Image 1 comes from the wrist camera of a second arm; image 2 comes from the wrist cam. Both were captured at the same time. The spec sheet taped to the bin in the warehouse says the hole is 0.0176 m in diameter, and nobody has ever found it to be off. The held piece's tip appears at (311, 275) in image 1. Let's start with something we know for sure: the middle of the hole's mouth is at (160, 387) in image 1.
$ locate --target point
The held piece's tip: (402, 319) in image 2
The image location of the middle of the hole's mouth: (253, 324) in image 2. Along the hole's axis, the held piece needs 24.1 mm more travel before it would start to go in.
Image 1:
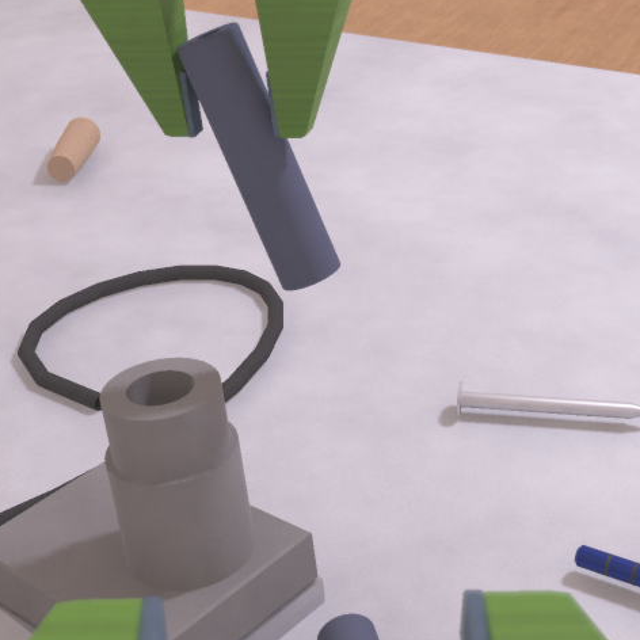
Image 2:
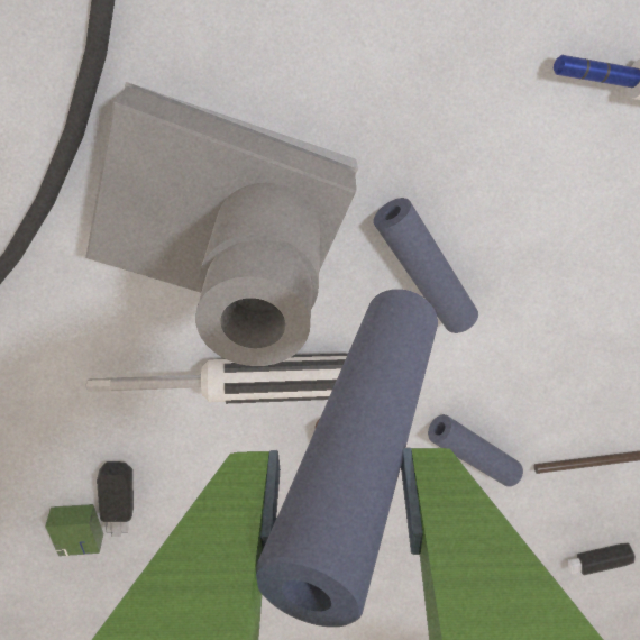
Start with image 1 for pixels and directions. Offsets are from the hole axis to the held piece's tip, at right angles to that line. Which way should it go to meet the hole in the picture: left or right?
Left
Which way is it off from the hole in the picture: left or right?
Right
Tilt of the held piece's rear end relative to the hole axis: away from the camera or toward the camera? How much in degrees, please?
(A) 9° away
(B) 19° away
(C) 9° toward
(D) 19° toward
A
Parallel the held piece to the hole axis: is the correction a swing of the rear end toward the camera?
Yes
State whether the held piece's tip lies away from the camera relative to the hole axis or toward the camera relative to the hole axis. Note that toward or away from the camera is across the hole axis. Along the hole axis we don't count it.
Away
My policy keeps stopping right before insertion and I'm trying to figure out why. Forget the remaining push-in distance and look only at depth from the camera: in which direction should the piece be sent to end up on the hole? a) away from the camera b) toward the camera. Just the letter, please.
b
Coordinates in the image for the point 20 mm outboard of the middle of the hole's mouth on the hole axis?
(147, 318)
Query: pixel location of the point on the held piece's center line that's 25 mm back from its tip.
(272, 186)
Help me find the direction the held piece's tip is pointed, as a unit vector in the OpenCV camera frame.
[0.38, 0.88, 0.29]
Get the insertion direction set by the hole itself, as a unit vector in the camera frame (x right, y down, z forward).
[0.11, 0.90, 0.43]
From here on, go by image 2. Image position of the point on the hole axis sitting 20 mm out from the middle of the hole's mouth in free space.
(244, 374)
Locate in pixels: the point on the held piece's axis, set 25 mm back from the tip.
(375, 396)
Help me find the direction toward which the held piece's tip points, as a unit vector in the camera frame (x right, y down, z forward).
[0.28, -0.56, 0.78]
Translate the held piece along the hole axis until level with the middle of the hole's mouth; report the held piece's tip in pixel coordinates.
(392, 260)
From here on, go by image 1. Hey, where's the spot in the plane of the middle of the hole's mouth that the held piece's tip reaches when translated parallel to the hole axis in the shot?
(322, 359)
